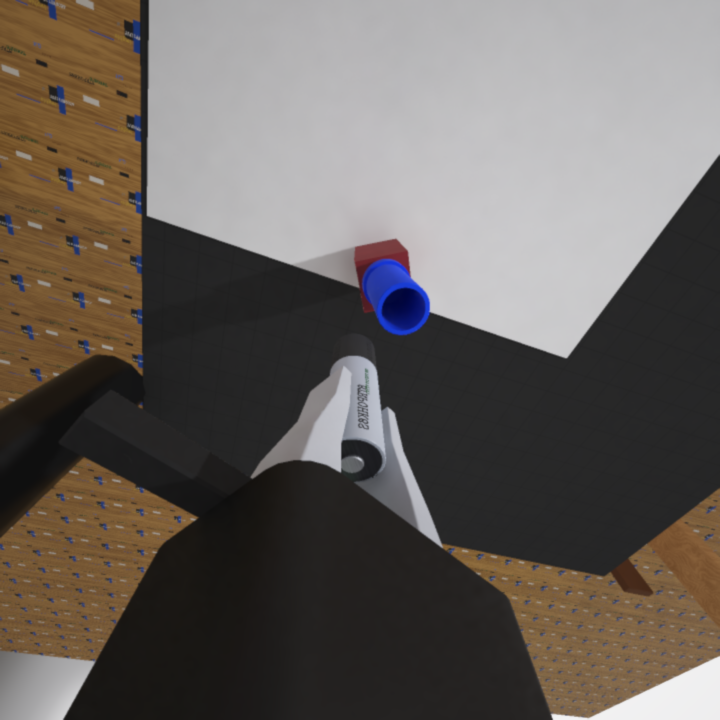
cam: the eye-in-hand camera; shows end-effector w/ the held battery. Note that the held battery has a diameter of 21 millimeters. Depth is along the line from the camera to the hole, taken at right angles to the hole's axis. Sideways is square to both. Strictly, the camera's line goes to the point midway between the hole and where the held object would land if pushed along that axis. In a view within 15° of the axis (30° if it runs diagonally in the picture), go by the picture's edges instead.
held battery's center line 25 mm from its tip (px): (353, 379)
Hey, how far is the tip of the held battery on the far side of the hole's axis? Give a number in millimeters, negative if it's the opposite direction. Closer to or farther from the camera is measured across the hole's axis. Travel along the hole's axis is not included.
11.4
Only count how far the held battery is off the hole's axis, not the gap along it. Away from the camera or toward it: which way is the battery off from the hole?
away
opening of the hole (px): (403, 309)
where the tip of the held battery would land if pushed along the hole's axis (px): (353, 350)
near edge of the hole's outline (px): (397, 289)
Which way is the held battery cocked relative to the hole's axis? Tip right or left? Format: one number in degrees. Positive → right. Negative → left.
5
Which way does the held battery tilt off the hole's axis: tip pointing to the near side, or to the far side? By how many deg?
2 degrees to the near side
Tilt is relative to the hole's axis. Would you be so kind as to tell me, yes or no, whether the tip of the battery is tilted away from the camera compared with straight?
No
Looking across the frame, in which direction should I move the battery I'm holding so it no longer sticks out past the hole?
To the right.
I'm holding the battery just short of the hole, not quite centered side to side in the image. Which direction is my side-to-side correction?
Rightward.
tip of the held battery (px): (354, 351)
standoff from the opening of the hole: 1.0 mm
